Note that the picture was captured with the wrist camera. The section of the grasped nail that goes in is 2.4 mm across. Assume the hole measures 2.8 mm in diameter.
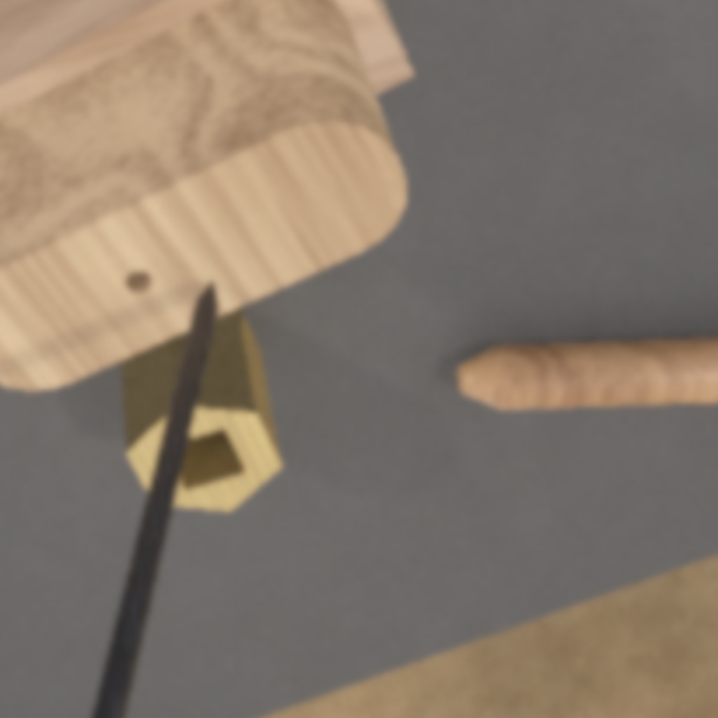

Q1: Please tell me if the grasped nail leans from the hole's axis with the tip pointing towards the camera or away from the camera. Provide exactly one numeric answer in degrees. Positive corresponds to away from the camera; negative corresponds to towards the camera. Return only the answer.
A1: 2
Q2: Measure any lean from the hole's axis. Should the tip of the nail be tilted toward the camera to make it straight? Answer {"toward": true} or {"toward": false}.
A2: {"toward": true}
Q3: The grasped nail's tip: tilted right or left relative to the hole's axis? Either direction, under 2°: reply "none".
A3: Right
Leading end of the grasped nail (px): (212, 282)
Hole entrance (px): (138, 281)
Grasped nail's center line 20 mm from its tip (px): (179, 420)
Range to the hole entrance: 14.9 cm
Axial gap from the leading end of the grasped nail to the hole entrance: 0.2 mm
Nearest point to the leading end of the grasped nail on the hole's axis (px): (139, 283)
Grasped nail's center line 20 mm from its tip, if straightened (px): (234, 426)
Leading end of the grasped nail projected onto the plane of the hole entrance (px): (212, 281)
